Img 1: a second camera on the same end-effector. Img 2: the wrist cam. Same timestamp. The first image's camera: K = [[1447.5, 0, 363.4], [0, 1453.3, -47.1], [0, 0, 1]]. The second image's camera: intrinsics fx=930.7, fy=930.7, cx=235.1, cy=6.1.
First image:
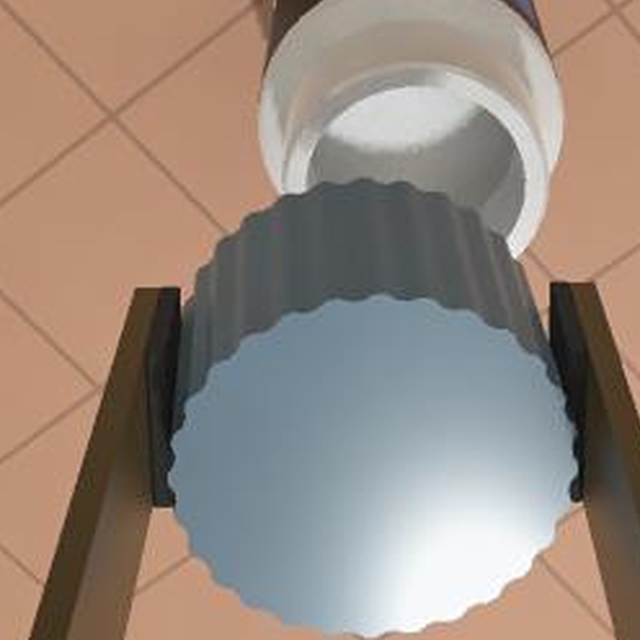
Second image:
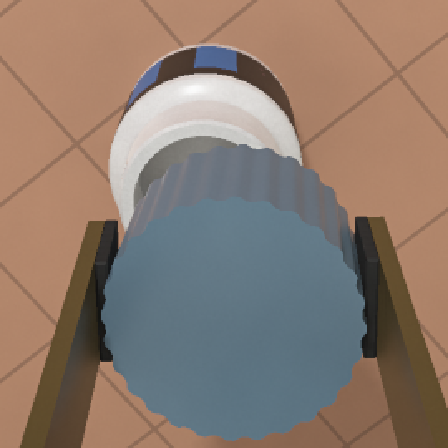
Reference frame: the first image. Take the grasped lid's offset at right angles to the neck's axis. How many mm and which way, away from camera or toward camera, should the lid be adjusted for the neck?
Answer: 3 mm toward the camera.
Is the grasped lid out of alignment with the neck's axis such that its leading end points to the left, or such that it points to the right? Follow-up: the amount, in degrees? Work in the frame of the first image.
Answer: 4° left
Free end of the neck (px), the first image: [415, 187]
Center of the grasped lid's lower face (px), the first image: [359, 337]
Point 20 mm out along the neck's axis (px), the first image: [421, 260]
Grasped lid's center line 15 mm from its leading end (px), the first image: [368, 412]
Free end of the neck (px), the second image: [203, 202]
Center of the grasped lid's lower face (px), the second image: [240, 253]
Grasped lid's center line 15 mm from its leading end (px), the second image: [236, 291]
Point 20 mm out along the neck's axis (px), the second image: [200, 240]
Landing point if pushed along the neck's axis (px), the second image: [239, 189]
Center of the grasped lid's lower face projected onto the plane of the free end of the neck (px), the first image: [358, 207]
